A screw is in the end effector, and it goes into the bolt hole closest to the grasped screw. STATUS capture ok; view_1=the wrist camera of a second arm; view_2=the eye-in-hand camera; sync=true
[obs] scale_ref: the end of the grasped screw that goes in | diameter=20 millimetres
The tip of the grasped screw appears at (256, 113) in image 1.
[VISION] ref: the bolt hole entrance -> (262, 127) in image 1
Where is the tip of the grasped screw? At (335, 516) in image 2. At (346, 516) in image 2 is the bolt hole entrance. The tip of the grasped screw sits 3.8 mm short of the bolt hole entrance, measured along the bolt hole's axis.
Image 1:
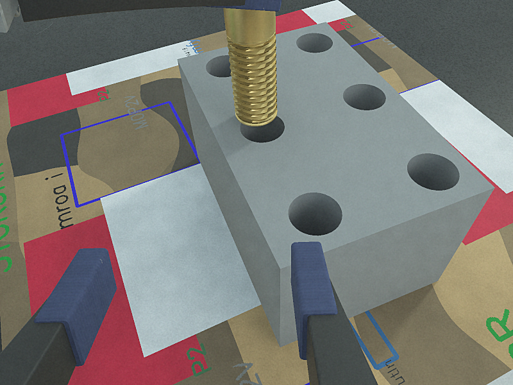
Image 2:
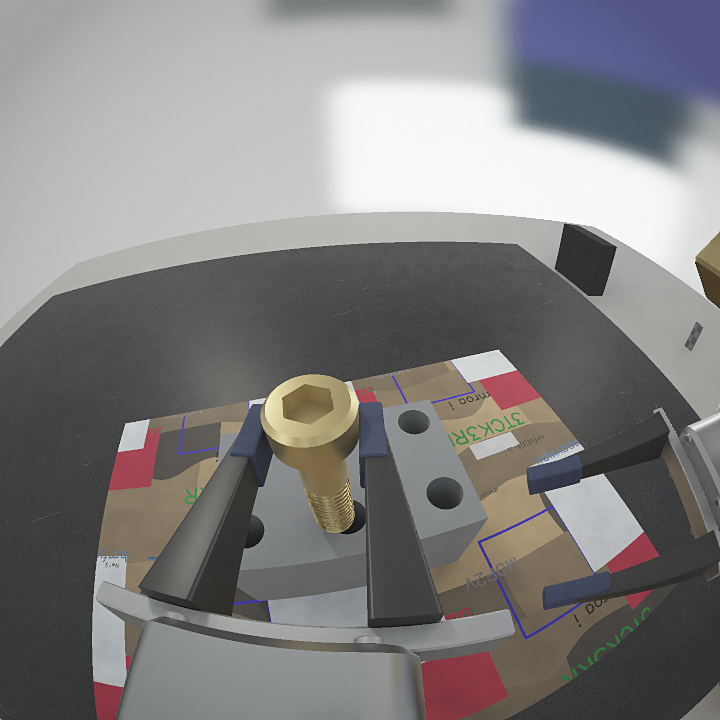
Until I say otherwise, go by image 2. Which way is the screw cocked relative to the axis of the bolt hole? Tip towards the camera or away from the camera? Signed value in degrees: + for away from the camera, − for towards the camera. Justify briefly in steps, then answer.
If it were straight, the screw would be seen about 25° from end-on
It's seen about 25° from end-on
Its top leans 25 - 25 = 0°
Final answer: 0
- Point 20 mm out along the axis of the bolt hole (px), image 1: (260, 91)
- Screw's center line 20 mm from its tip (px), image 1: (253, 76)
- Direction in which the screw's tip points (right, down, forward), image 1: [0.05, 0.65, 0.76]
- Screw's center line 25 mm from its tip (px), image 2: (329, 493)
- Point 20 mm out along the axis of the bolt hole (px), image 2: (344, 498)
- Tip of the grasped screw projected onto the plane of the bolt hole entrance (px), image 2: (336, 519)
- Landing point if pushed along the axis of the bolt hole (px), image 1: (256, 119)
